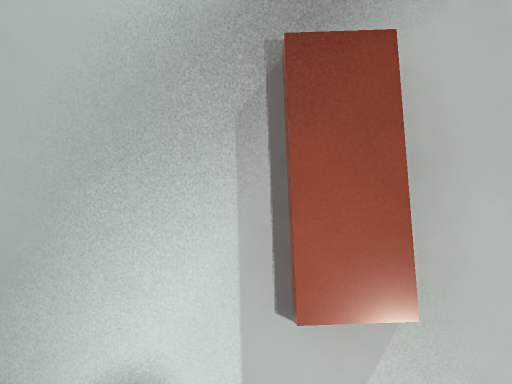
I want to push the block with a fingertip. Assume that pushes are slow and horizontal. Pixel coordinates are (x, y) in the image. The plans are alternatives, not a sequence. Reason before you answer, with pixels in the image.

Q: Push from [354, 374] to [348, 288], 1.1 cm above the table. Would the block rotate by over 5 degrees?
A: Center of mass: [344, 177]
Looking along the push, its line passes 0.1 cm left of the center of mass.
That leaves almost no lever to turn it.
Answer: No.

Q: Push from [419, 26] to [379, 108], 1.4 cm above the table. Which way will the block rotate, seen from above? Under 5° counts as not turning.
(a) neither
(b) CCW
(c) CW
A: Center of mass: [344, 177]
Looking along the push, its line passes 0.1 cm left of the center of mass.
The fingertip meets that side 61° from head-on, so it slides along it, and the force ends up right of the center of mass.
That turns it counterclockwise.
Answer: b

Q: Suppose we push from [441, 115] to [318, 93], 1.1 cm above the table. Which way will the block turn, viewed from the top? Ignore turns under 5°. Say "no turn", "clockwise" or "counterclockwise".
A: Center of mass: [344, 177]
Looking along the push, its line passes 3.5 cm right of the center of mass.
Pushing on the right turns it counterclockwise.
Answer: counterclockwise

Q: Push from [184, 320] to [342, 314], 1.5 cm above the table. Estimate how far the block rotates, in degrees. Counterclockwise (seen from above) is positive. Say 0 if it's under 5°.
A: Center of mass: [344, 177]
Looking along the push, its line passes 5.7 cm right of the center of mass.
Pushing on the right turns it counterclockwise.
Answer: 16

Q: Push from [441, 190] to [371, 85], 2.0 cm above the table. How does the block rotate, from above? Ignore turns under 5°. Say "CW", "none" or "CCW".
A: Center of mass: [344, 177]
Looking along the push, its line passes 2.9 cm right of the center of mass.
Pushing on the right turns it counterclockwise.
Answer: CCW

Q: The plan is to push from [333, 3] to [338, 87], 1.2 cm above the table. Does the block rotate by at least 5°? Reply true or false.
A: Center of mass: [344, 177]
The line of the push goes through the center of mass.
That leaves almost no lever to turn it.
Answer: false
